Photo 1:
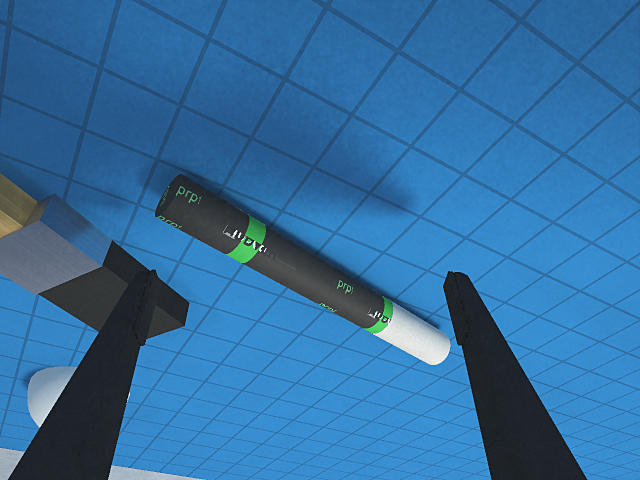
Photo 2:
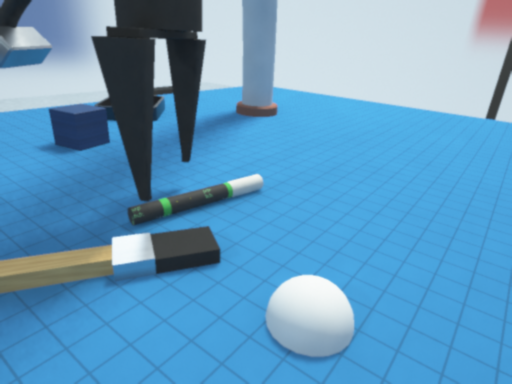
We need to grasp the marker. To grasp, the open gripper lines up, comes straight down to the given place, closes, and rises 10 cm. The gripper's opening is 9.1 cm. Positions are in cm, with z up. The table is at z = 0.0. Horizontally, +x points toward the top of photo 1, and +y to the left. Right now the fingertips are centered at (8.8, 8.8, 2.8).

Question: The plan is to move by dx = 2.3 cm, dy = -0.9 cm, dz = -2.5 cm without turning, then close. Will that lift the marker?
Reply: No.

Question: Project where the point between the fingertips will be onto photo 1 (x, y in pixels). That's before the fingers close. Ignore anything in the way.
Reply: (331, 171)

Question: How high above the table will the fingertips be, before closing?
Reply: 0.3 cm

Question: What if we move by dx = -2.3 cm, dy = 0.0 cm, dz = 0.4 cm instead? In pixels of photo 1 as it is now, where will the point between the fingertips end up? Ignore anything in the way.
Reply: (305, 327)

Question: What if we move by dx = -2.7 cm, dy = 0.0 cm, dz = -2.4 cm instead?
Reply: (305, 273)

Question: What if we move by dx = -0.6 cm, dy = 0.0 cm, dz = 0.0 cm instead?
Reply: (303, 288)

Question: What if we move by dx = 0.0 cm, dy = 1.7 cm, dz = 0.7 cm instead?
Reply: (247, 295)

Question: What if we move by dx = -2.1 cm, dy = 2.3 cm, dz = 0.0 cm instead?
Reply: (239, 316)

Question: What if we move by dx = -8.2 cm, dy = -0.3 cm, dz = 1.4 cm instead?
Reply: (315, 426)
